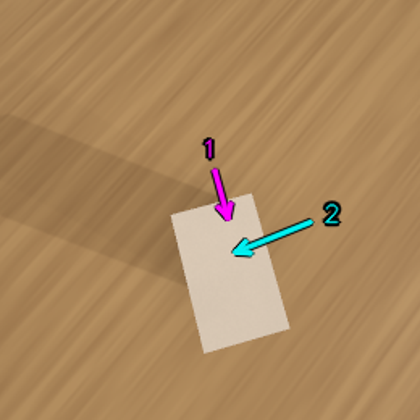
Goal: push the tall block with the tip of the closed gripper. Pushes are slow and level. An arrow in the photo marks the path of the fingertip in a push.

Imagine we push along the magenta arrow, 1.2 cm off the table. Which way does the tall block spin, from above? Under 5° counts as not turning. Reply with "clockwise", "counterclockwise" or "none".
clockwise
